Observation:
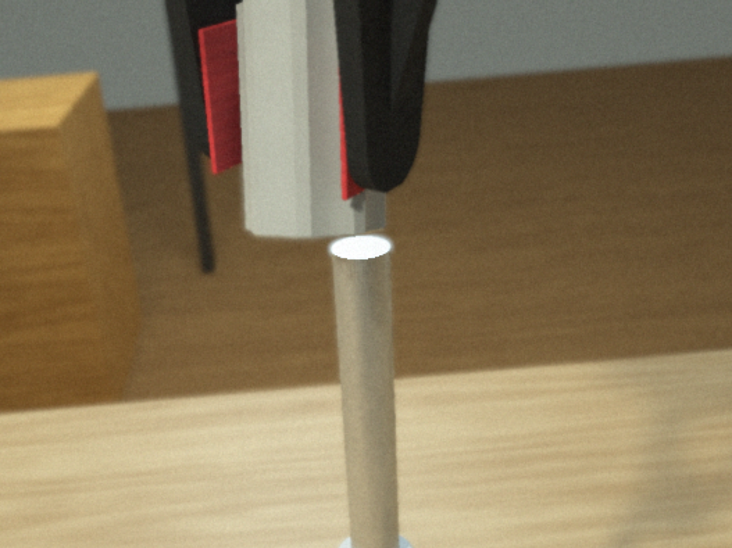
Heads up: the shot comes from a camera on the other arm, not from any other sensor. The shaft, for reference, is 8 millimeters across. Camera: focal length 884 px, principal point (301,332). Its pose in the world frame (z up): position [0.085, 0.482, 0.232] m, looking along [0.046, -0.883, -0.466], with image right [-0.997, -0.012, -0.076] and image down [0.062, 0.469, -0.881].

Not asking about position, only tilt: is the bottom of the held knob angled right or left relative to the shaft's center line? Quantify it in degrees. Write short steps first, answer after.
Bottom at (315,230)
20 mm back along its center line: (311,25)
If it were straight, that would be at (300,27)
The difference has a component of 9.1 px right
At about 10.55 px/mm, that's 9.1 / 10.55 = 0.9 mm
Its back end leans asin(0.9 / 20) = 3° that way, so its bottom points left
Answer: 3 deg left
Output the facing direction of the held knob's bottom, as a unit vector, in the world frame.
[0.04, 0.24, -0.97]
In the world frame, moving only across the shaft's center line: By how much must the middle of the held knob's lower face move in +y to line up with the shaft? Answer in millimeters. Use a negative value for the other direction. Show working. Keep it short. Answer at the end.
Move right ≈ 5.1 mm, along [-1.00, 0.01, 0.00]
Move away from the camera ≈ 26.2 mm, along [-0.01, -1.00, 0.00]
y: 5.1 × 0.01 + 26.2 × -1.0 = -26.1 mm
Answer: -26.1
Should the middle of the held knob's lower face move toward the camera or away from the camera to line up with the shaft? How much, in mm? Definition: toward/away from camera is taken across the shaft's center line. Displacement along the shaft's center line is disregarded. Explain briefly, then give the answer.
Bottom at (315,230), shaft at (360,247)
Gap along the axis ≈ 13.1 mm
Pushed straight on, it lands at (323,341)
Its miss has a component of 90.9 px toward the camera
Scale that way ≈ 3.47 px/mm
Offset = 90.9 / 3.47 = 26.2 mm
Answer: 26.2 mm away
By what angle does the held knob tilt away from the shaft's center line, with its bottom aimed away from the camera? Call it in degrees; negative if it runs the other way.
-14
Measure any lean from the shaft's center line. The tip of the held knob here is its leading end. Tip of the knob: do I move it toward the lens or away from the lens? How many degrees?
Away from the lens, 14°
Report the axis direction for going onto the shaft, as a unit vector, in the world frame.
[0.00, 0.00, -1.00]
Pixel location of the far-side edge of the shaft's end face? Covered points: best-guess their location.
(359,236)
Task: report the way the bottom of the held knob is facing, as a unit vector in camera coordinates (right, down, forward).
[0.03, 0.97, 0.24]
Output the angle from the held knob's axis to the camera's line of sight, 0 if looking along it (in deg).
83
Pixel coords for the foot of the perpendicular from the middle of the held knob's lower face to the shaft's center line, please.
(356,153)
